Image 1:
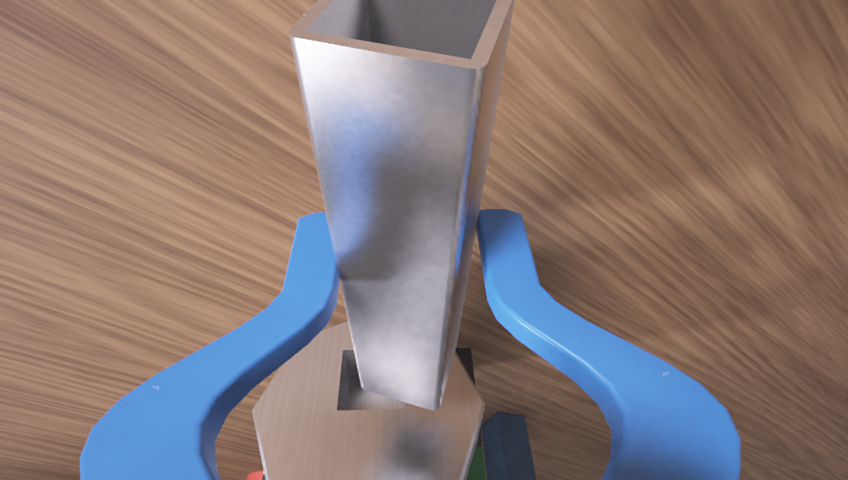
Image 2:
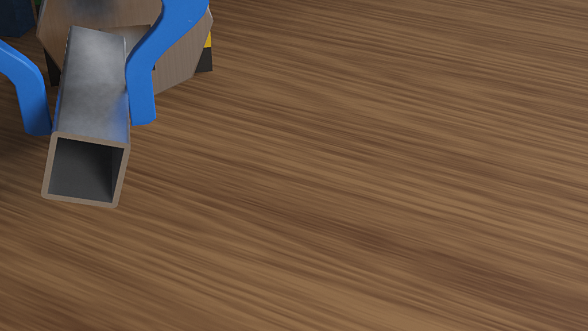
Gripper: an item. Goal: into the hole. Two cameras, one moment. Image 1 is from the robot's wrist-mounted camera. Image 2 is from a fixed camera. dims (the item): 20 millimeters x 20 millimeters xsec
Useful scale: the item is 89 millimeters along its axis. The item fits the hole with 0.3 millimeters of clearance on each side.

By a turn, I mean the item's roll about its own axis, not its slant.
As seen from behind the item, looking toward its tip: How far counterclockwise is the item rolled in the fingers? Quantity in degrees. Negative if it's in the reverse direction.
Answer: -18
